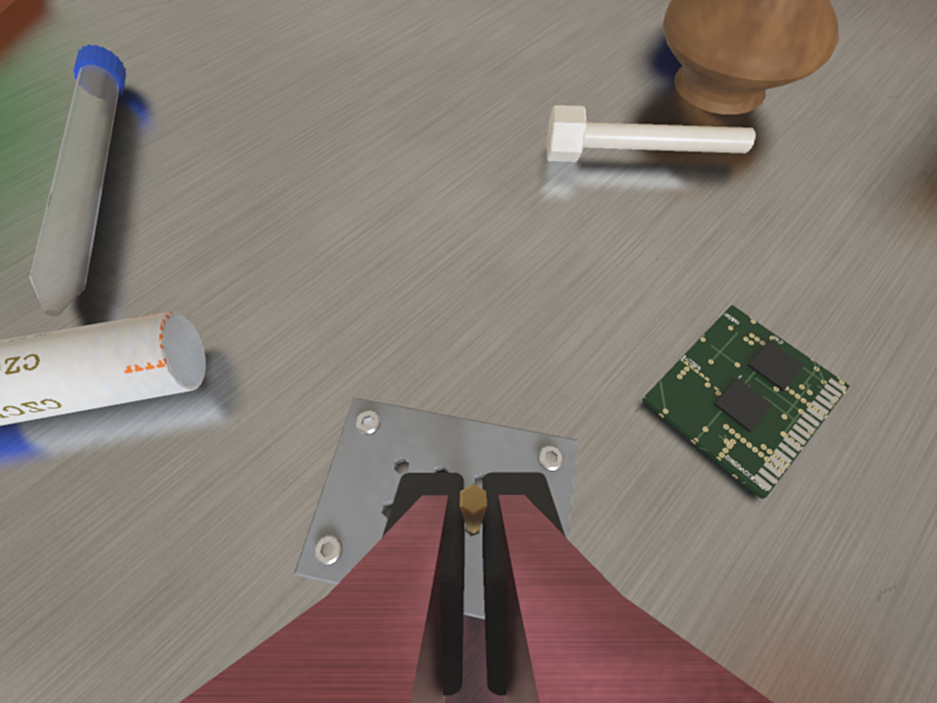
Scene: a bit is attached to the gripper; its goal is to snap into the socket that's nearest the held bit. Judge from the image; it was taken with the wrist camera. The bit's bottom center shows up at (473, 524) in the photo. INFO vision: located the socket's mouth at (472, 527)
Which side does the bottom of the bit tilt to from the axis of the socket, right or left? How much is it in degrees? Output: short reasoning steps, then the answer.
Bottom at (473, 524)
30 mm back along its center line: (473, 511)
If it were straight, that would be at (473, 495)
The difference has a component of 0.1 px right
At about 7.59 px/mm, that's 0.1 / 7.59 = 0.0 mm
Its back end leans asin(0.0 / 30) = 0° that way
Answer: 0°
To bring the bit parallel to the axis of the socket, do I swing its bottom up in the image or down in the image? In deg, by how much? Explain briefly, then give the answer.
Bottom at (473, 524)
30 mm back along its center line: (473, 511)
If it were straight, that would be at (473, 495)
The difference has a component of 15.9 px down in the image
At about 7.86 px/mm, that's 15.9 / 7.86 = 2.0 mm
Its back end leans asin(2.0 / 30) = 4° that way, so its bottom points up in the image
Answer: down, 4°
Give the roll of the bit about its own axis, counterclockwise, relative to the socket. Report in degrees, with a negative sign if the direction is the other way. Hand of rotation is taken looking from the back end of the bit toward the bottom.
12
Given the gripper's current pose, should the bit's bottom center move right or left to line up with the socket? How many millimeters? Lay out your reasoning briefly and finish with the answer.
Bottom at (473, 524), socket at (472, 527)
Gap along the axis ≈ 4.2 mm
Pushed straight in, it lands at (473, 527)
Its miss has a component of 0.8 px right
Scale that way ≈ 5.02 px/mm
Offset = 0.8 / 5.02 = 0.2 mm
Answer: left, 0.2 mm
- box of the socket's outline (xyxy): [464, 518, 480, 535]
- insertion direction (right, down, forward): [0.01, 0.45, 0.89]
